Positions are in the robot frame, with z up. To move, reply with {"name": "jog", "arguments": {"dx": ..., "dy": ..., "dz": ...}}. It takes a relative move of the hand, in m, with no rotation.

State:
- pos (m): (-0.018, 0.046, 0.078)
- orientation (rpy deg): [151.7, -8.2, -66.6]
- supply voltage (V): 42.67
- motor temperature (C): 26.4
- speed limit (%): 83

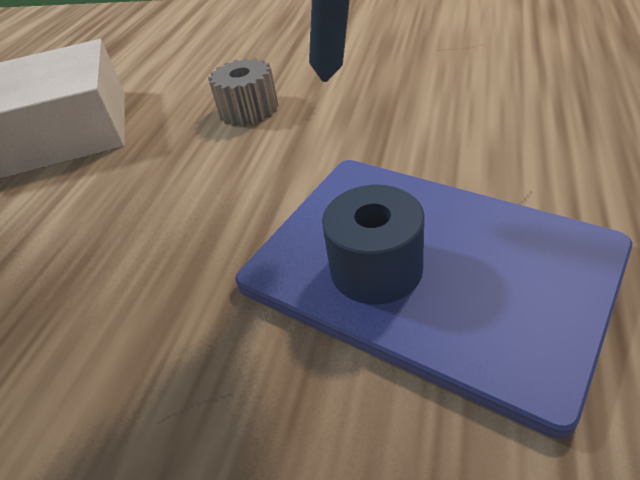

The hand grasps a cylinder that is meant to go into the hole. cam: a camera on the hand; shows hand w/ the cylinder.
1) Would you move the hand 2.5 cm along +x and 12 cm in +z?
{"name": "jog", "arguments": {"dx": 0.025, "dy": 0.000, "dz": 0.120}}
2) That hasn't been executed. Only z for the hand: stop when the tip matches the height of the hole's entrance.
{"name": "jog", "arguments": {"dx": 0.000, "dy": 0.000, "dz": -0.018}}
